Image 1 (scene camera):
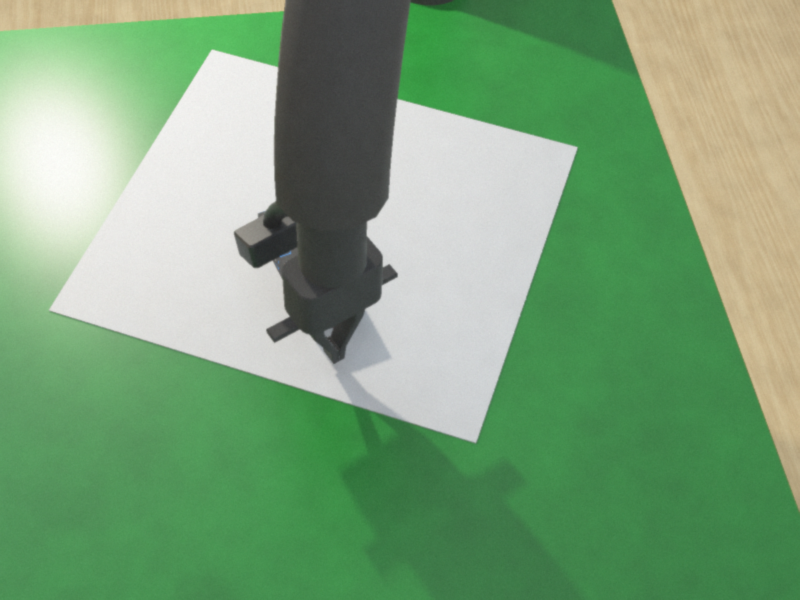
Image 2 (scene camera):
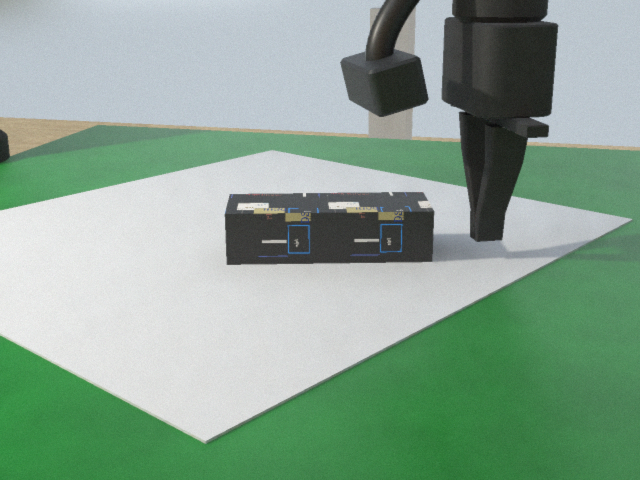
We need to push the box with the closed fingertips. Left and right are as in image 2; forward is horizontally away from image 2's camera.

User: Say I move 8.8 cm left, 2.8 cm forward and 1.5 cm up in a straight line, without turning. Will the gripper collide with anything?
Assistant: Yes.
